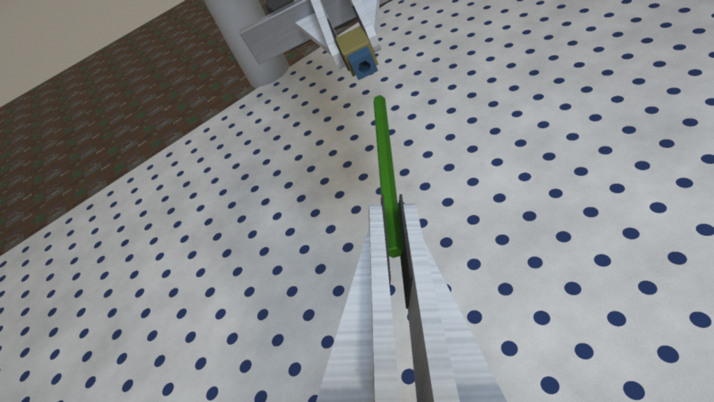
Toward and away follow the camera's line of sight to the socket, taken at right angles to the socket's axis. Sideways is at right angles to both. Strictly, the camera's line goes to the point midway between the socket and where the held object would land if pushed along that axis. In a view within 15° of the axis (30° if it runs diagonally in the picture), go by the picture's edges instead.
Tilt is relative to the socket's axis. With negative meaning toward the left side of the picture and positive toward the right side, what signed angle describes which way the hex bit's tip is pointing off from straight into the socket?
+11°
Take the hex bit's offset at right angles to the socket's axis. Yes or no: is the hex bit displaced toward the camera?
No
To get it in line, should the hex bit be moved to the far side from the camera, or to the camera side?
To the camera side, 8.2 mm.
